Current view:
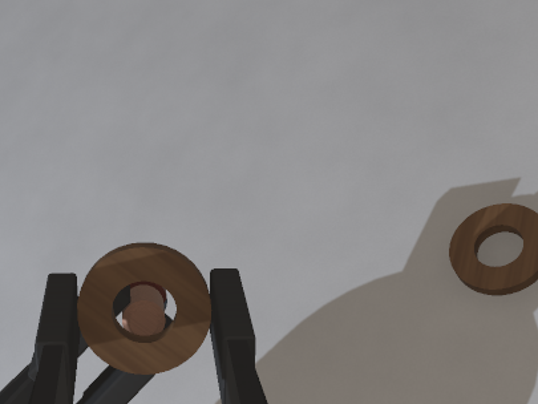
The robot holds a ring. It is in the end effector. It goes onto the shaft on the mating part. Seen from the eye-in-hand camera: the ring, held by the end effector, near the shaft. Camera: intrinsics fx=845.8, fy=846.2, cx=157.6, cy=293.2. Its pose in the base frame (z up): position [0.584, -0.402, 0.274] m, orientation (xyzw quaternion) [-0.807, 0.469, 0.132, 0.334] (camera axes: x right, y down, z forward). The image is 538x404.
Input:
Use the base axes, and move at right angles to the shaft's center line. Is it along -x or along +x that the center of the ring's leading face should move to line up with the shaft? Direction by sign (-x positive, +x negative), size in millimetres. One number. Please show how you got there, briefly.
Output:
Move right ≈ -0.4 mm, along [0.55, -0.65, -0.53]
Move to the far side ≈ 5.7 mm, along [-0.76, -0.13, -0.63]
x: -0.4 × 0.55 + 5.7 × -0.76 = -4.6 mm
Answer: 4.6

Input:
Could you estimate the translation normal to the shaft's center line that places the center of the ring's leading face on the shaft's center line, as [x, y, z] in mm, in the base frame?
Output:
[-4.6, -0.5, -3.4]

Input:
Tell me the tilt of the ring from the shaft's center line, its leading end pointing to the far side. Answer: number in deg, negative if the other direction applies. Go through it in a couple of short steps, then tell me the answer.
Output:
If it were straight, the ring would be seen about 19° from end-on
It's seen about 19° from end-on
Its back end leans 19 - 19 = 0°
Answer: 0

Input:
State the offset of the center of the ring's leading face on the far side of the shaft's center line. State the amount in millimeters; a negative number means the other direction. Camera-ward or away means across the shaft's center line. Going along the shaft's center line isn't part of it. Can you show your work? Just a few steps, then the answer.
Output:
Leading end at (144, 305), shaft at (143, 323)
Gap along the axis ≈ 2.8 mm
Pushed straight on, it lands at (144, 302)
Its miss has a component of 21.2 px to the near side
Scale that way ≈ 3.7 px/mm
Offset = 21.2 / 3.7 = 5.7 mm
Answer: -5.7

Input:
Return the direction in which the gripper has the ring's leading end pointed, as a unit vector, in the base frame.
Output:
[0.36, 0.72, -0.59]
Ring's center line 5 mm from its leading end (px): (144, 312)
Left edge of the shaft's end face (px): (129, 323)
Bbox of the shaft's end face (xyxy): [129, 310, 157, 336]
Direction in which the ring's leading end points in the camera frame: [0.02, -0.31, 0.95]
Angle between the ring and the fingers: 11°
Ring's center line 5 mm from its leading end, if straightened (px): (145, 312)
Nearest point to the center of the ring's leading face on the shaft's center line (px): (143, 327)
